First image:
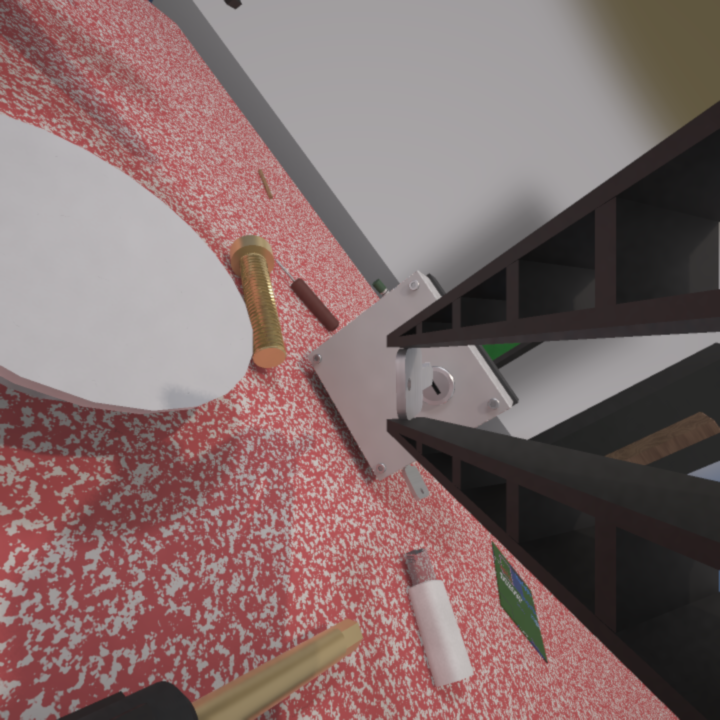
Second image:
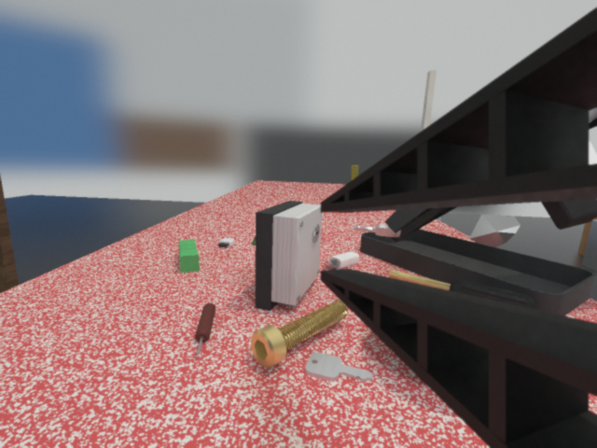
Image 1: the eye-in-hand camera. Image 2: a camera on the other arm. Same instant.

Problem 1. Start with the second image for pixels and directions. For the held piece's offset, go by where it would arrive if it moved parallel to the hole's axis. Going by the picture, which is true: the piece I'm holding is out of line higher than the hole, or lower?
higher
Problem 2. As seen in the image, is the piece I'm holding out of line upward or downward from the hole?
upward
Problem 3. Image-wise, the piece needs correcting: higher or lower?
Lower
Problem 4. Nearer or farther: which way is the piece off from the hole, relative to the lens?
Nearer
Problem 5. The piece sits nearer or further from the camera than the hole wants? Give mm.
Nearer, 6.0 mm.
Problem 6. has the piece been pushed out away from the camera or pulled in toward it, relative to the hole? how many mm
pulled in toward the camera, 6.0 mm
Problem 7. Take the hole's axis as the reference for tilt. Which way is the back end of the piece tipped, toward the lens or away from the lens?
Away from the lens
